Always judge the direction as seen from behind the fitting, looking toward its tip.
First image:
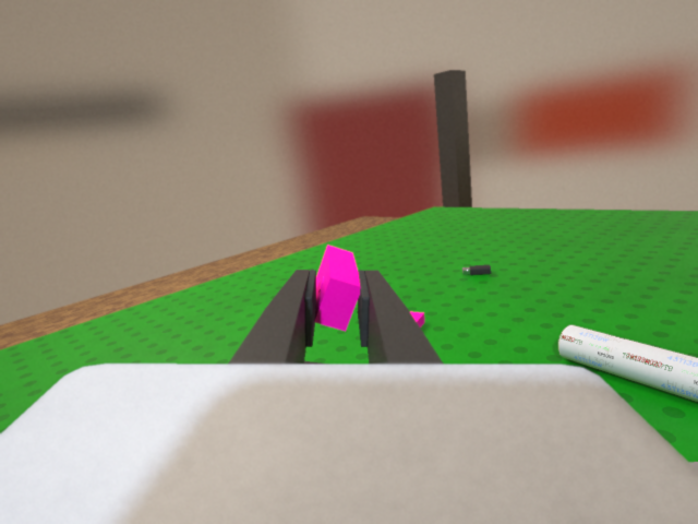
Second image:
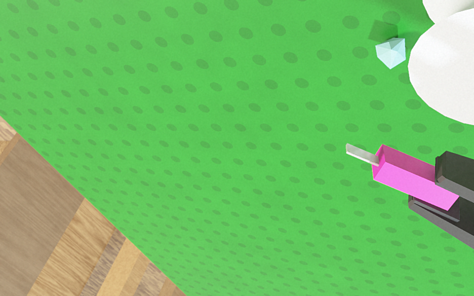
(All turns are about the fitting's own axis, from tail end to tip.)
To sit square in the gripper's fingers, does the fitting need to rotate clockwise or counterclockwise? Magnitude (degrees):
18.4° counterclockwise
